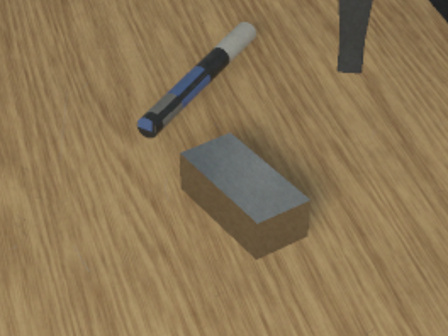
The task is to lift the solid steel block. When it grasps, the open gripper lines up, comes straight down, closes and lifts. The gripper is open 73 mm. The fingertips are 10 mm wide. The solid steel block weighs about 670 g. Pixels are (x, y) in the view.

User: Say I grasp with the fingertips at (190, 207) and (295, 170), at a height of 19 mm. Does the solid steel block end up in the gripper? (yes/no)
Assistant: yes
